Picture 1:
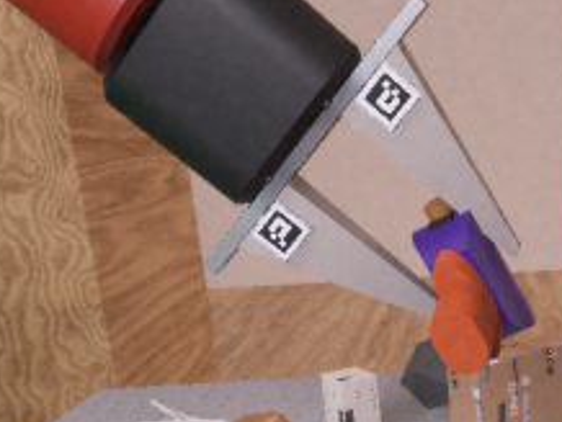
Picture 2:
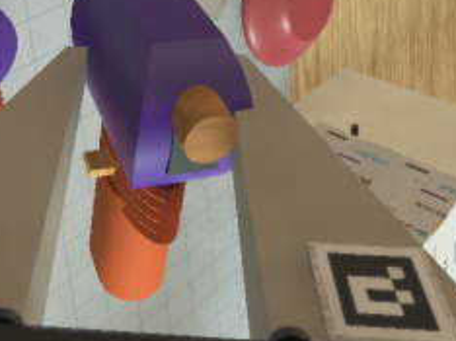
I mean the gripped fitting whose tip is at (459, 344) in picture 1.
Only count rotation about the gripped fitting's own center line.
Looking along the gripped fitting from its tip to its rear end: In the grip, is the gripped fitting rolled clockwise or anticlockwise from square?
Clockwise
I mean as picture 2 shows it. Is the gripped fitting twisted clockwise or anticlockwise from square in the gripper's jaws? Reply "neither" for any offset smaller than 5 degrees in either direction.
Anticlockwise
